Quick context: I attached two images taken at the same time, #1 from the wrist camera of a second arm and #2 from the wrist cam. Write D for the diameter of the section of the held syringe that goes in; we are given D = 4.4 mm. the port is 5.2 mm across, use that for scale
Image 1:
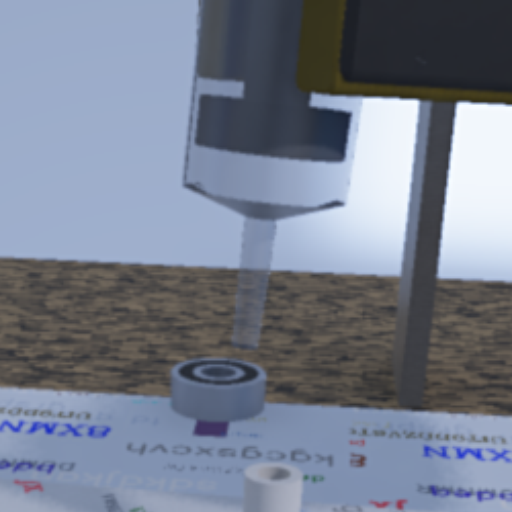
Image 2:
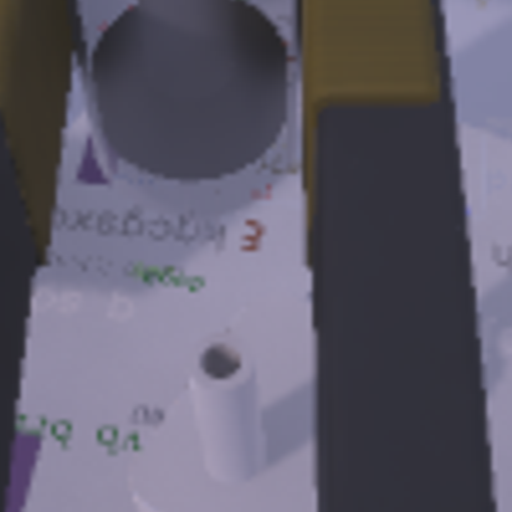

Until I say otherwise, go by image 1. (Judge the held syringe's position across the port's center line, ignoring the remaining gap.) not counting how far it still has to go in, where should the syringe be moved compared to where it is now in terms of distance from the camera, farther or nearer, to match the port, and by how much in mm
farther, 3.1 mm
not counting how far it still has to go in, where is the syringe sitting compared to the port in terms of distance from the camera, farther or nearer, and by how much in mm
nearer, 3.1 mm
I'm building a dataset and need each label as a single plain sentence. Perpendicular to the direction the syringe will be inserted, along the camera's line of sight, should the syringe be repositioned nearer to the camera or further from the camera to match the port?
It should be repositioned further from the camera.
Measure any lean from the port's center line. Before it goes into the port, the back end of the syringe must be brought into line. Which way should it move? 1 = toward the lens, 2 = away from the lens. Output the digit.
1
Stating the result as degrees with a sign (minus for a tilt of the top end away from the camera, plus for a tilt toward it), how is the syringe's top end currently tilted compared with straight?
-5°
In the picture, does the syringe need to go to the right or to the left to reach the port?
It needs to go to the right.
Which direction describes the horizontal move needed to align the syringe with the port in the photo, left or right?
Right
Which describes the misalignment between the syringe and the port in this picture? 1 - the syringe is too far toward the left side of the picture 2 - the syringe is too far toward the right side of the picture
1
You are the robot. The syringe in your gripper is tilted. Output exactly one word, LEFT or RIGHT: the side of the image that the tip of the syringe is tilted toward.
LEFT
